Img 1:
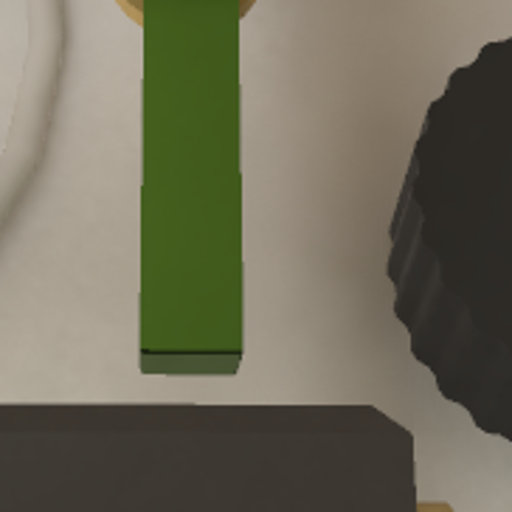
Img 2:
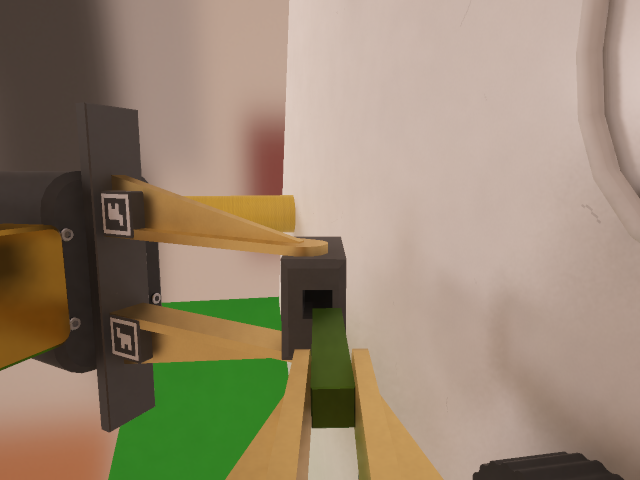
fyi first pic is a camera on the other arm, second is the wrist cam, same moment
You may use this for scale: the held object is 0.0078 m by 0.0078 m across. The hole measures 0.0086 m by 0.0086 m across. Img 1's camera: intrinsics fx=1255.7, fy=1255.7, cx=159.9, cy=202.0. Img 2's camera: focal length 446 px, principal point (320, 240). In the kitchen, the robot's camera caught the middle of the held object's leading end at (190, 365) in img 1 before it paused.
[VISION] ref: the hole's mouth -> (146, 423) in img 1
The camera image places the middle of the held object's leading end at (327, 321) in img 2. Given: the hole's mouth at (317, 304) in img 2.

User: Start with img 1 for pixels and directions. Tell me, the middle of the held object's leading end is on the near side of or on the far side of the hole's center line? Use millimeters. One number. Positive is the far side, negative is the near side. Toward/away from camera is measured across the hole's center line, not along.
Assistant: 2.8
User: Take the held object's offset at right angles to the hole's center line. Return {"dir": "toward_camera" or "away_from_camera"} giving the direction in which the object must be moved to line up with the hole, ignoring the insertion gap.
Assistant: {"dir": "toward_camera"}
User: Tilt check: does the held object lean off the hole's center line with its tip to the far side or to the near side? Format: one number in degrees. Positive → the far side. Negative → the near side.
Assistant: -1
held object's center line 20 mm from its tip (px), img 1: (189, 127)
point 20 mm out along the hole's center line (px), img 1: (149, 170)
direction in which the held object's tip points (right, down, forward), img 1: [-0.01, 0.94, -0.34]
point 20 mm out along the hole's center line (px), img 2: (316, 329)
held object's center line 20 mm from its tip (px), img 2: (329, 350)
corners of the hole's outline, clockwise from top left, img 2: (302, 290), (332, 290), (332, 319), (302, 319)
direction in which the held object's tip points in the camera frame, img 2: [-0.01, -0.15, 0.99]
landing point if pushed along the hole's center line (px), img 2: (327, 315)
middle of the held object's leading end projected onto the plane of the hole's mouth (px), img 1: (190, 429)
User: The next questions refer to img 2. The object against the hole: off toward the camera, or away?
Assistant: away
